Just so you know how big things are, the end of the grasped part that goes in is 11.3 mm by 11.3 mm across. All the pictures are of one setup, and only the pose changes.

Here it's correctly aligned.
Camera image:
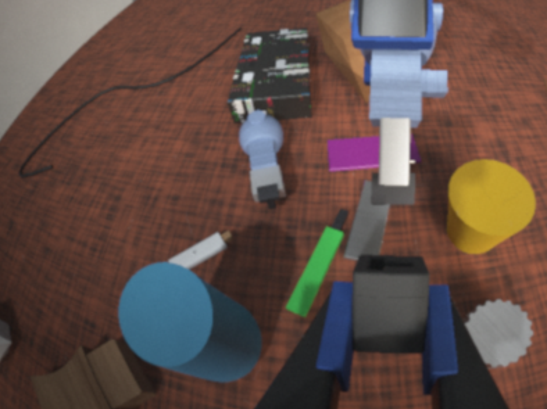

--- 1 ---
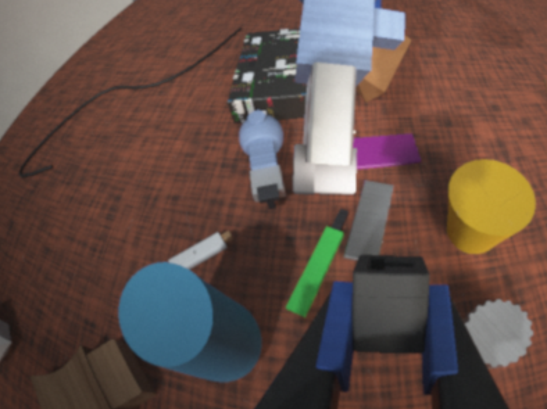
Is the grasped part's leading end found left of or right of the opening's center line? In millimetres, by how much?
15.5 mm left

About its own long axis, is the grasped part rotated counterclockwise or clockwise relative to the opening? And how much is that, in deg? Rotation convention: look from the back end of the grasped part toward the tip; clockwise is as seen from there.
18 degrees counterclockwise

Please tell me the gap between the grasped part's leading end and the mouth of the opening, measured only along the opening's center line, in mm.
21.4

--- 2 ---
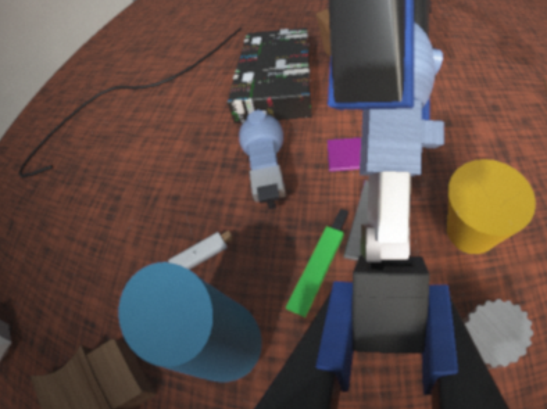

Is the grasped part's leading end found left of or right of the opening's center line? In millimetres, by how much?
1.8 mm left

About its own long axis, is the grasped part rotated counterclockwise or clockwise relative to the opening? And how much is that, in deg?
13 degrees counterclockwise

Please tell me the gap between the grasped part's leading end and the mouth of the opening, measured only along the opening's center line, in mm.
3.1

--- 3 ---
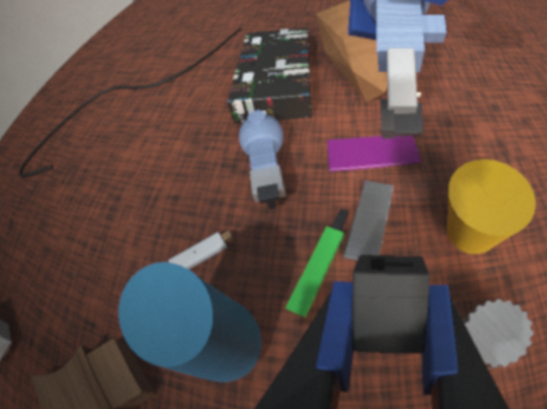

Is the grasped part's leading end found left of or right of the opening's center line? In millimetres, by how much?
2.0 mm right

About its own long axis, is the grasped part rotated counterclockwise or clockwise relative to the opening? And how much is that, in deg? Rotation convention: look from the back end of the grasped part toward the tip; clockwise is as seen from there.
0 degrees

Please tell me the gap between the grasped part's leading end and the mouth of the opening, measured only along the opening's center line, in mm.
36.2

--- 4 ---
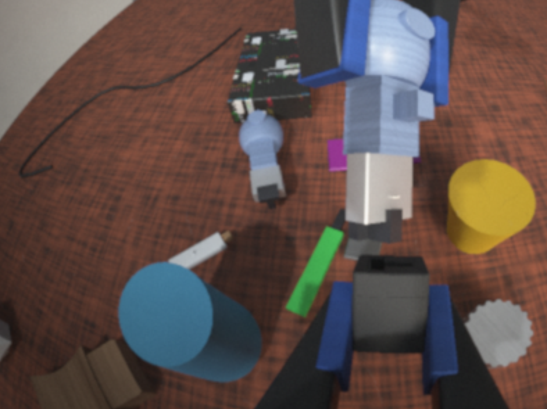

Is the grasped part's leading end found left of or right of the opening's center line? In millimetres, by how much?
3.3 mm left

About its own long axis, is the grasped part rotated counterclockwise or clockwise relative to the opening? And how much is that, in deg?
42 degrees clockwise

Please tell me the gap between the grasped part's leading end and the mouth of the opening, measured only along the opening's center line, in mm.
7.9

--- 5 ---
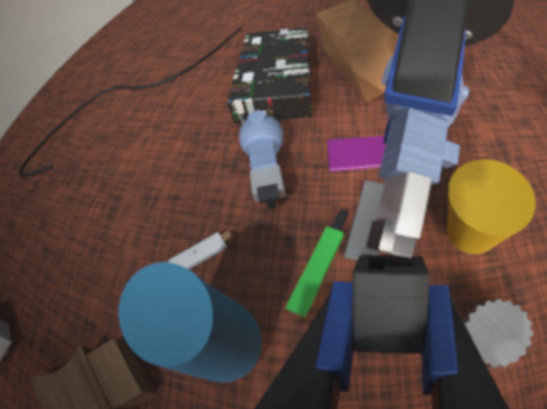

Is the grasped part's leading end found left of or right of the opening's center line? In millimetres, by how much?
0.3 mm left

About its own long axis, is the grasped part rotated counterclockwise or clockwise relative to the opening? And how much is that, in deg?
21 degrees counterclockwise

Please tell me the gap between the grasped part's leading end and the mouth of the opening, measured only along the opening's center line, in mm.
2.6

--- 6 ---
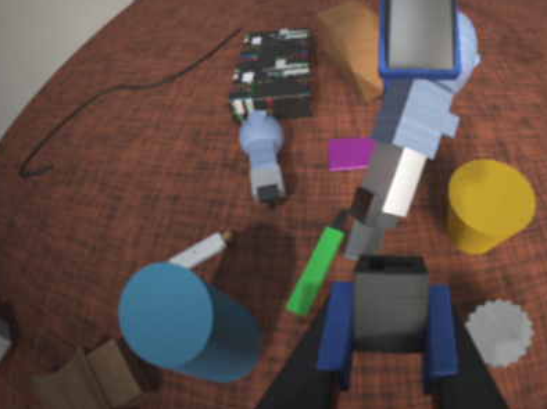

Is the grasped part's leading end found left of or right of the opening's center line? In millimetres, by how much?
5.2 mm left

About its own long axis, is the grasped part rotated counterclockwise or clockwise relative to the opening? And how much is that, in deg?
29 degrees counterclockwise

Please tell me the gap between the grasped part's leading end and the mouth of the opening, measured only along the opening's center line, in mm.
11.2

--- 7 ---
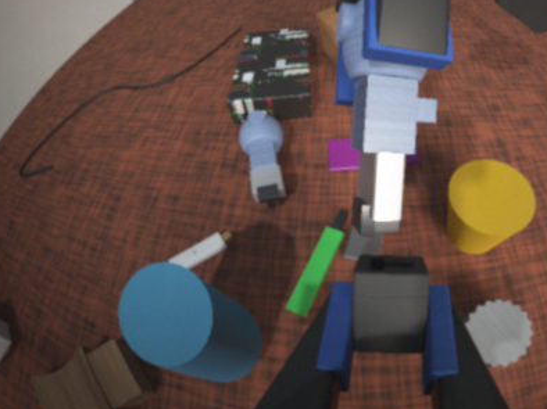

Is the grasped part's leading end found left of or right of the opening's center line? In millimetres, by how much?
4.4 mm left

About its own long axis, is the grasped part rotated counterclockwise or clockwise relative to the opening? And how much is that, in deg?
20 degrees counterclockwise

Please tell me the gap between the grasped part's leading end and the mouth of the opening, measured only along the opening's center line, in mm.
9.4
